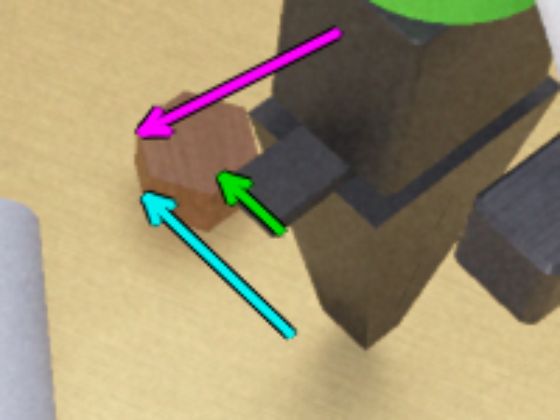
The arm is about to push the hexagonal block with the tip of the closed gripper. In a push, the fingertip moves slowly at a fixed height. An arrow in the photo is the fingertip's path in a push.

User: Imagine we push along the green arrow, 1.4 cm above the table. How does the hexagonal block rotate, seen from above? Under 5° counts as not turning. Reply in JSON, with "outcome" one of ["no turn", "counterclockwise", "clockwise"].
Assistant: {"outcome": "no turn"}
